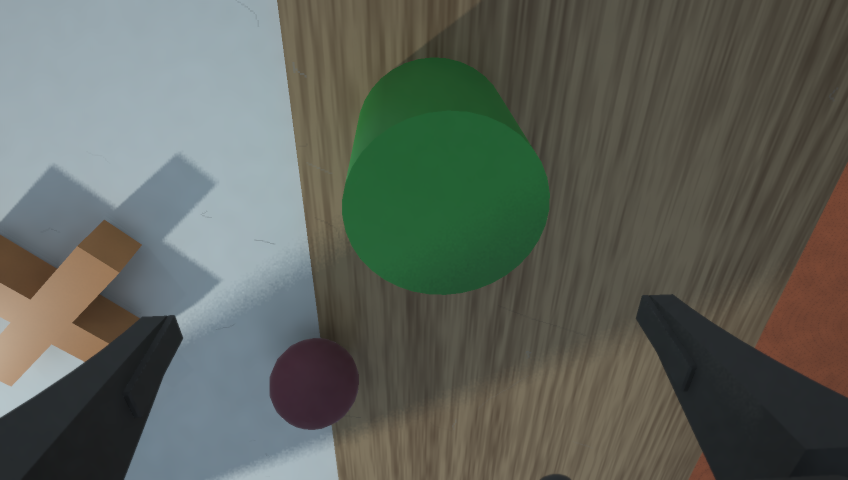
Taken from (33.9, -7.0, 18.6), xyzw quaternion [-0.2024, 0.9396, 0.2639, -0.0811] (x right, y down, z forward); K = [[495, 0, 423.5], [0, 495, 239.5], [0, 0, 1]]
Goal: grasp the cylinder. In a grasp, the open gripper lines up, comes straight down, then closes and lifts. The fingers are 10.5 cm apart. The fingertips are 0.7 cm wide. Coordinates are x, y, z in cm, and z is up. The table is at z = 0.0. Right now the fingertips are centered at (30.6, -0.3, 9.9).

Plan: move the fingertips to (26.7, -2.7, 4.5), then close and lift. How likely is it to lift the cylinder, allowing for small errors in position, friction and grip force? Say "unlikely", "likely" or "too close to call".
unlikely

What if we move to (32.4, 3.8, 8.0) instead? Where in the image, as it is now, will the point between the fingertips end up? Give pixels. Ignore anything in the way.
(296, 354)

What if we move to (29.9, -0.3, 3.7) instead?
(425, 201)
